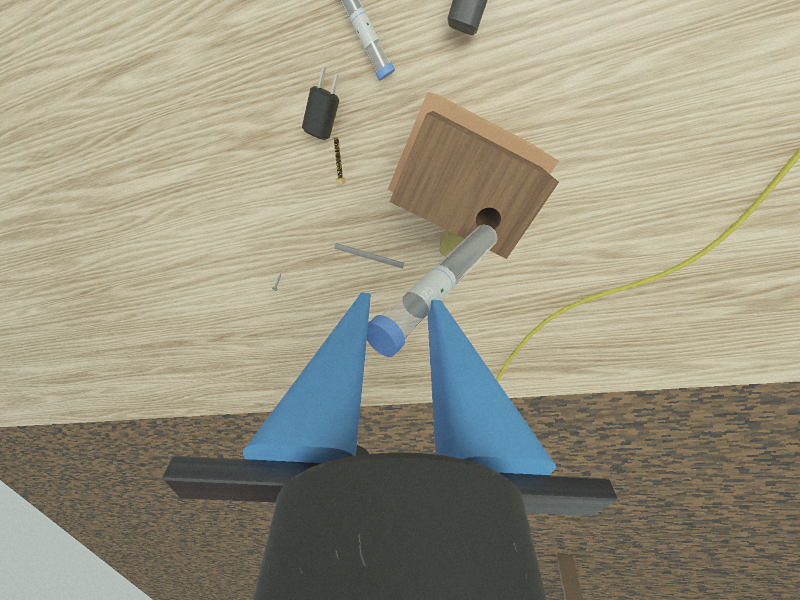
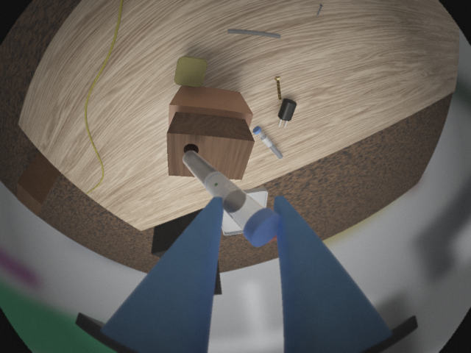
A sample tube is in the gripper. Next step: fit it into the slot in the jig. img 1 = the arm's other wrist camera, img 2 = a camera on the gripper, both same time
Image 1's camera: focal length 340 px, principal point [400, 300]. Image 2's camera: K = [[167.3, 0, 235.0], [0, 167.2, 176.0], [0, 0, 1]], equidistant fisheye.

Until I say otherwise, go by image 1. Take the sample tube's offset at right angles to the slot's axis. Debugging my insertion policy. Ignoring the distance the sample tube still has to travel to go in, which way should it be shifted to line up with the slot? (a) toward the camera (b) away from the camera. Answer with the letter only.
a
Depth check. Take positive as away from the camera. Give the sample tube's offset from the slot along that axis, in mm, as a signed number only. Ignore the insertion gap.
+3.2
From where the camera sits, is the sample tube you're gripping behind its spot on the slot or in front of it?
Behind
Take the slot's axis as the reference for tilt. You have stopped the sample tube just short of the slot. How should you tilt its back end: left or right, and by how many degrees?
Right, 29°
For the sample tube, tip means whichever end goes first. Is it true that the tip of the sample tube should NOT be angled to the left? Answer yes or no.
no
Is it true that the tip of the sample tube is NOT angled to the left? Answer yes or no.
yes
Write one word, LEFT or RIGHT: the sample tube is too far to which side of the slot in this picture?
LEFT
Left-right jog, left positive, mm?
-2.7 mm
